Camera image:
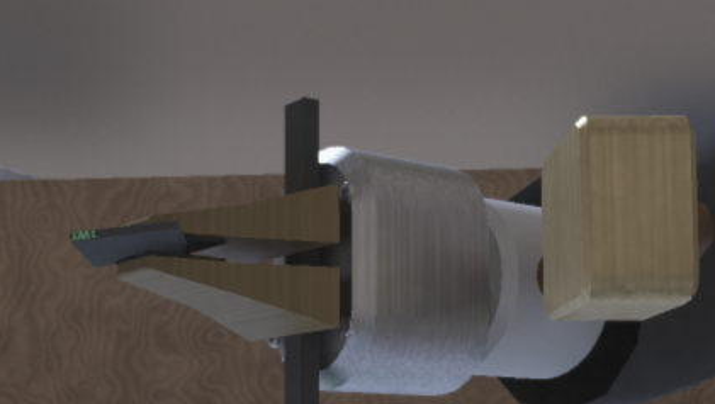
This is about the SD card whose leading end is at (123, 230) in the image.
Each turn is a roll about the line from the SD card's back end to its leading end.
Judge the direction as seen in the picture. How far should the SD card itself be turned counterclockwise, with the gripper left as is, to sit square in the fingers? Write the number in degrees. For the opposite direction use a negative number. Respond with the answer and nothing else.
-6
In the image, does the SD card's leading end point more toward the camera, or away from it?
Toward
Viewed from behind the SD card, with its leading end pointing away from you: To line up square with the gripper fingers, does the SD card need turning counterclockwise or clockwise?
Counterclockwise
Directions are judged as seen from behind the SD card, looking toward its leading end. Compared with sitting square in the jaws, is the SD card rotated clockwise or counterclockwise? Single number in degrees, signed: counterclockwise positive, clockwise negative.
-6
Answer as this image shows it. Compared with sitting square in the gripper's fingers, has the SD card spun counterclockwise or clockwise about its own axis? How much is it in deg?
6 deg counterclockwise
